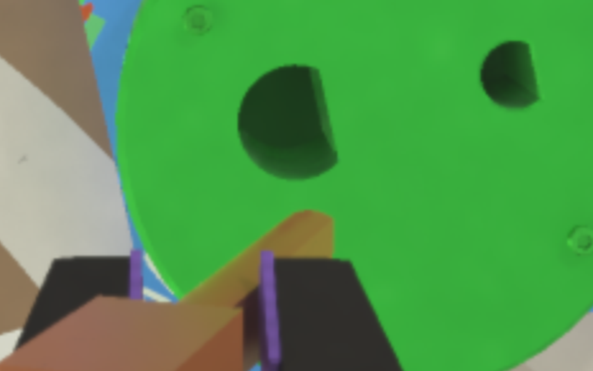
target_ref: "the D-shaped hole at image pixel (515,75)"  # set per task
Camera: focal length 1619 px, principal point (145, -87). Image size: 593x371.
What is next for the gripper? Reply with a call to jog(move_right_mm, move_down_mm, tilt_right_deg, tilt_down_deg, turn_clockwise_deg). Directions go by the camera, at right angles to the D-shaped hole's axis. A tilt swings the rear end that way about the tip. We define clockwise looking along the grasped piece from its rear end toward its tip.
jog(32.4, -16.4, 18, 2, -12)
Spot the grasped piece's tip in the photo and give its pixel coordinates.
(310, 249)
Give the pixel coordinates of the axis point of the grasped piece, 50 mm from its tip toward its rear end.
(192, 357)
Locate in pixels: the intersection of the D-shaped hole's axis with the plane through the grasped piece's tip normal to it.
(577, 117)
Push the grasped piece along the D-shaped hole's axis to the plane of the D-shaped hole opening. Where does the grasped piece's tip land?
(289, 188)
